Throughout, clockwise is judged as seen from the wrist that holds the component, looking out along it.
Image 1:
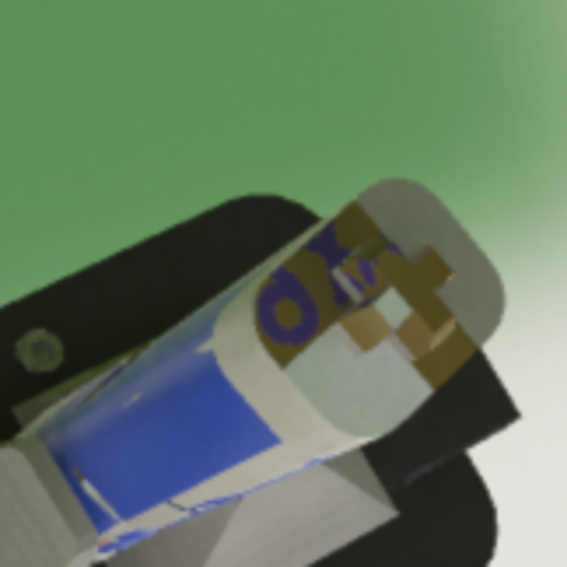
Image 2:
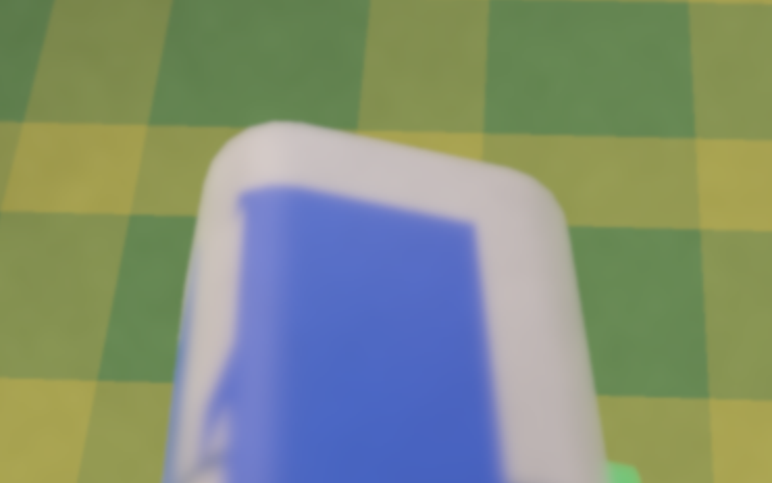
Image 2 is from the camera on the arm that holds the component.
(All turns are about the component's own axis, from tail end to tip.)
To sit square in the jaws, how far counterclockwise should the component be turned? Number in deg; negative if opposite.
+13.5

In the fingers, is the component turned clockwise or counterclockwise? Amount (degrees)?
13.5 deg clockwise

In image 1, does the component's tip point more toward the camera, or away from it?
toward
